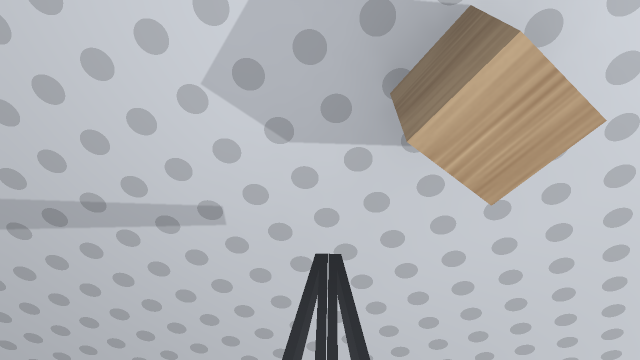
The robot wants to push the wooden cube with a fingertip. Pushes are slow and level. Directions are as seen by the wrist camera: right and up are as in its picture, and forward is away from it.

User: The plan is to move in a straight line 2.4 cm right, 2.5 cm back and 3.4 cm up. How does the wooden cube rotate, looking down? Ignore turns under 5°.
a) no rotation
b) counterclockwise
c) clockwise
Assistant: c

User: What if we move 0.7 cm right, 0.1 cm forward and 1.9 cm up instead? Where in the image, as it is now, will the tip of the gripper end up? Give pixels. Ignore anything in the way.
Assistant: (354, 188)
